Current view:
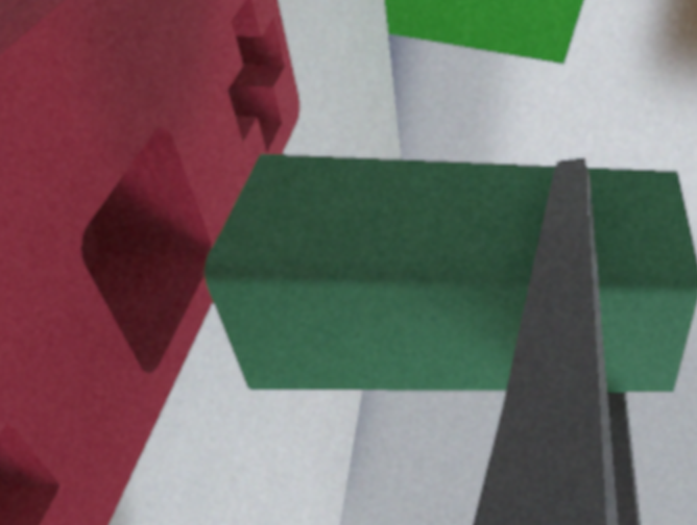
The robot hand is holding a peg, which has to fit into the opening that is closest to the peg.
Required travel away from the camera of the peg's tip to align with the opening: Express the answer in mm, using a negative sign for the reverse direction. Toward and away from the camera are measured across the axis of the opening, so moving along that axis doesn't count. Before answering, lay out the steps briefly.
Tip at (257, 270), opening at (157, 249)
Gap along the axis ≈ 20.4 mm
Pushed straight in, it lands at (146, 267)
Its miss has a component of 10.2 px toward the camera
Scale that way ≈ 2.69 px/mm
Offset = 10.2 / 2.69 = 3.8 mm
Final answer: +3.8
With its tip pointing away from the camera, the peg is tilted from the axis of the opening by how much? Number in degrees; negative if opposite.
0
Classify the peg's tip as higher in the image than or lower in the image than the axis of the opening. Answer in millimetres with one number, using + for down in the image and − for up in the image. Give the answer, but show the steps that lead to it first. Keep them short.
Tip at (257, 270), opening at (157, 249)
Gap along the axis ≈ 20.4 mm
Pushed straight in, it lands at (146, 267)
Its miss has a component of 19.1 px down in the image
Scale that way ≈ 5.15 px/mm
Offset = 19.1 / 5.15 = 3.7 mm
Final answer: +3.7
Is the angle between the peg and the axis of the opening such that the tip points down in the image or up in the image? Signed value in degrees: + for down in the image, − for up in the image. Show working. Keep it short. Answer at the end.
Tip at (257, 270)
50 mm back along its center line: (516, 276)
If it were straight, that would be at (516, 276)
The difference has a component of 0.0 px up in the image
At about 4.95 px/mm, that's 0.0 / 4.95 = 0.0 mm
Its tail end leans asin(0.0 / 50) = 0° that way
Final answer: 0
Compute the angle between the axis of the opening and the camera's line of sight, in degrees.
64°
